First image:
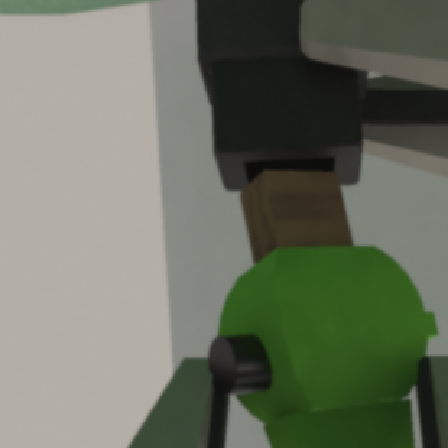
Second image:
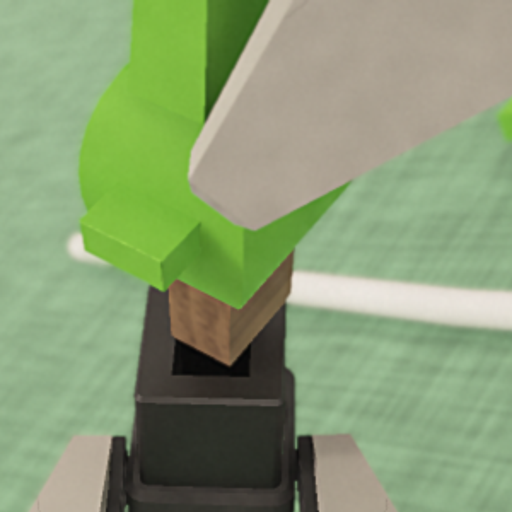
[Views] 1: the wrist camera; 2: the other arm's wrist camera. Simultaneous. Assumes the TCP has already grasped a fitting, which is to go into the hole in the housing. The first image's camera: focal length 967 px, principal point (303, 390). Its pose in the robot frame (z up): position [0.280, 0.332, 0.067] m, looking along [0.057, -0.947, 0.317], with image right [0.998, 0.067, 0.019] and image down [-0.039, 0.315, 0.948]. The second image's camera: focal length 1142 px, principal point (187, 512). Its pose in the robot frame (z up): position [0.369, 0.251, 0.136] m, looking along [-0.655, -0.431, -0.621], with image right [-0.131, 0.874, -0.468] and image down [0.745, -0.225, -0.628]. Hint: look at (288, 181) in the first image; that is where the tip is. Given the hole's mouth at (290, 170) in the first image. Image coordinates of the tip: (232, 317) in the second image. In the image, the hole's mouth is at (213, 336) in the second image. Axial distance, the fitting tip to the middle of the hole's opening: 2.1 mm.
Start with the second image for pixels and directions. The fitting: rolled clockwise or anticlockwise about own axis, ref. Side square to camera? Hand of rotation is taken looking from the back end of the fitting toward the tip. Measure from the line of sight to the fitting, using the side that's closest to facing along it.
clockwise
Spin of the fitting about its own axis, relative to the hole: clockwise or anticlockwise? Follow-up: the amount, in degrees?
clockwise, 32 degrees
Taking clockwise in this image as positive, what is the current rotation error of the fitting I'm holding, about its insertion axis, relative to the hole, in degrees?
+32°
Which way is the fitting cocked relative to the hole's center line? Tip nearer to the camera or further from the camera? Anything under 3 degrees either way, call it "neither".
further
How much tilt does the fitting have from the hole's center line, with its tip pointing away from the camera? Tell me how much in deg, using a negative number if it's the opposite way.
9
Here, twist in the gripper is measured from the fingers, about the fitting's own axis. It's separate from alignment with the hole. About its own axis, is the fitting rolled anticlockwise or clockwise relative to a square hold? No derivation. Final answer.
clockwise
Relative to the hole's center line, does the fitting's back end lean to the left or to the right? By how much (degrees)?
0 degrees
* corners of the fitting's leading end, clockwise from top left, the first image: (241, 191), (264, 170), (334, 171), (309, 192)
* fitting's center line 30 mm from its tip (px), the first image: (340, 422)
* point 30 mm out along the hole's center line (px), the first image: (301, 411)
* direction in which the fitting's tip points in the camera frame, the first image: [-0.21, -0.97, 0.15]
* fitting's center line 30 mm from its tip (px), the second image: (234, 26)
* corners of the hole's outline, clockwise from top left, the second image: (179, 299), (252, 300), (249, 377), (171, 375)
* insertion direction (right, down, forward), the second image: [0.02, 0.66, 0.75]
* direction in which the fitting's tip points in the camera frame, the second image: [0.03, 0.53, 0.84]
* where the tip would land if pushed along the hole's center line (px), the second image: (232, 335)
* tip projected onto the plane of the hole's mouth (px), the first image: (287, 164)
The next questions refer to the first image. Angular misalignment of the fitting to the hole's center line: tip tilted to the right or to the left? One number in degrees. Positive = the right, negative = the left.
-9
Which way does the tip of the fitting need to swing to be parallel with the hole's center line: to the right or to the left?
right
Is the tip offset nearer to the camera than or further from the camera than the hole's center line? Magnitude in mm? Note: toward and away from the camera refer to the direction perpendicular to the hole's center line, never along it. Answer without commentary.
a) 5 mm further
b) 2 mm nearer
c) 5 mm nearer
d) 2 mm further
b
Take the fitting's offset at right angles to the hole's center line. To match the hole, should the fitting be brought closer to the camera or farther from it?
Farther
